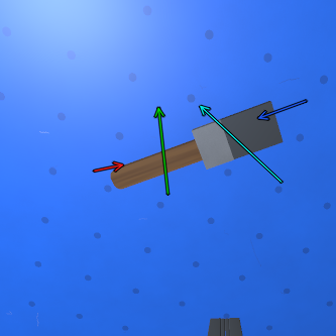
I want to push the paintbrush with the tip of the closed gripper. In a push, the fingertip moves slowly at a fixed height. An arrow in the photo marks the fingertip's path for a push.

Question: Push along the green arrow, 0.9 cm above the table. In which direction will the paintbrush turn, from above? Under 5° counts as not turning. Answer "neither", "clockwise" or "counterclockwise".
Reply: clockwise

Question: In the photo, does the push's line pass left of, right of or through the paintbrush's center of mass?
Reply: Left of it

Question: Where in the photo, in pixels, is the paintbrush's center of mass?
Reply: (203, 148)

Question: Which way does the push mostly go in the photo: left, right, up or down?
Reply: up

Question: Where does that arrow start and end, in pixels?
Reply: From (168, 193) to (158, 108)
